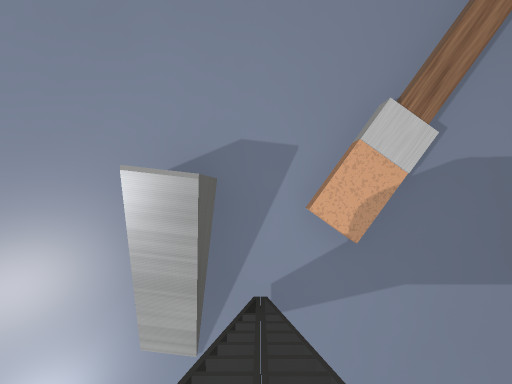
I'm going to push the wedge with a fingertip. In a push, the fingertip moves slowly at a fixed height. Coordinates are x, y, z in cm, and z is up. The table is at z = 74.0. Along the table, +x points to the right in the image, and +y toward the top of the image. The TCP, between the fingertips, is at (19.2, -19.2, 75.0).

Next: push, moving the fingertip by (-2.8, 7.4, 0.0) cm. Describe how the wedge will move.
It slides, and turns counterclockwise by about 20° (seen from above).
